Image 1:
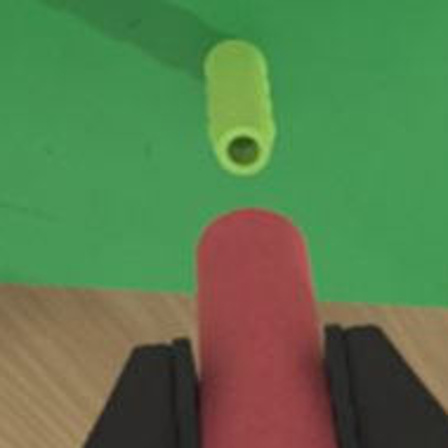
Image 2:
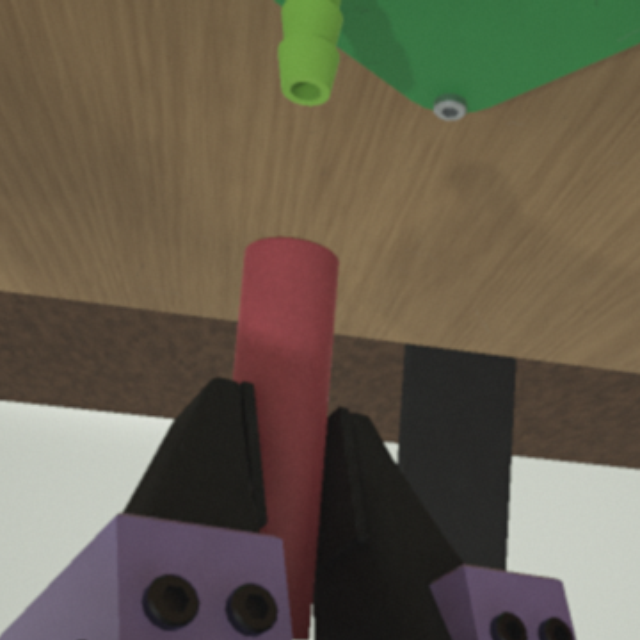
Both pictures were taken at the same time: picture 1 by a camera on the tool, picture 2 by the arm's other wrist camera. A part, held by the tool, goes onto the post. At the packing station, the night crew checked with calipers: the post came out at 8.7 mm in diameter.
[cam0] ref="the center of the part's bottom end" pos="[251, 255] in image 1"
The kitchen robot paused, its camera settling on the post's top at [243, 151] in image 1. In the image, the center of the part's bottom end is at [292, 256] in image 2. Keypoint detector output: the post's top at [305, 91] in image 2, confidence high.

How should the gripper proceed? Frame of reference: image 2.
It's lined up and straight, so push it straight on.
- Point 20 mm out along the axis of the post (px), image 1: [251, 236]
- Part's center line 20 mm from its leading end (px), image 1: [261, 364]
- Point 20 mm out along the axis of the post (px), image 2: [294, 228]
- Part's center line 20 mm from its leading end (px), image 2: [279, 400]
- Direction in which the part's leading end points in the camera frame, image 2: [0.07, -0.99, 0.14]
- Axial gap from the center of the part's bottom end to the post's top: 24.0 mm
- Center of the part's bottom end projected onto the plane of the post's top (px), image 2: [306, 92]
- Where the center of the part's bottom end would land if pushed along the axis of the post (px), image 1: [242, 150]
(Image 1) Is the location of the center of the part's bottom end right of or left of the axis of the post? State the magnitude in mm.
0.1 mm left
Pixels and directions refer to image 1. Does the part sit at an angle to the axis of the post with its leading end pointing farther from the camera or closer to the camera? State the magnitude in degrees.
0°
